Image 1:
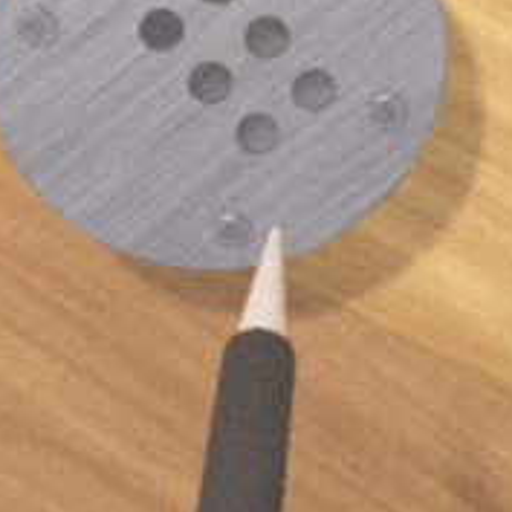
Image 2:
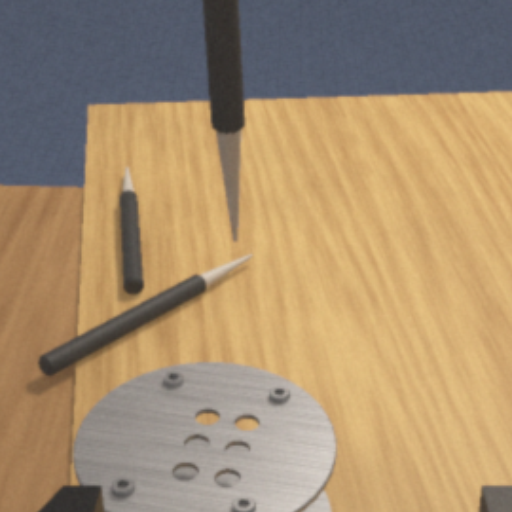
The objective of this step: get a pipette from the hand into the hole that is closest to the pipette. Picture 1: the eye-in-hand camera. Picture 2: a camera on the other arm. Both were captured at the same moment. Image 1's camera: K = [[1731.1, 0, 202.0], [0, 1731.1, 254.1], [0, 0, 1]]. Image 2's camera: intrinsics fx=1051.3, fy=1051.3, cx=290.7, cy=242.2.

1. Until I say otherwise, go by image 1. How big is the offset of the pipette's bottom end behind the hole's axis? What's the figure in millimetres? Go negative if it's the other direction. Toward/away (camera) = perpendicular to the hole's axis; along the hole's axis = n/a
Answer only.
-0.1

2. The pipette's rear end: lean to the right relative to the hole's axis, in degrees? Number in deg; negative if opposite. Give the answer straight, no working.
-5.5
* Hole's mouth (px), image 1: [267, 37]
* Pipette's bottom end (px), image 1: [275, 231]
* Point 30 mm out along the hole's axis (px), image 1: [274, 119]
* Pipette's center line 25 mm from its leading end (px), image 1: [261, 343]
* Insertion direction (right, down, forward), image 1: [0.00, -0.47, 0.88]
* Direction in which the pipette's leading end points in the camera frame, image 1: [0.10, -0.47, 0.88]
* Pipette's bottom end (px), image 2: [235, 240]
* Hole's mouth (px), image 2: [237, 449]
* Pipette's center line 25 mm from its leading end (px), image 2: [229, 139]
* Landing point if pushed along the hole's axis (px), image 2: [235, 447]
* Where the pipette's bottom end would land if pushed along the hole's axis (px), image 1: [259, 37]
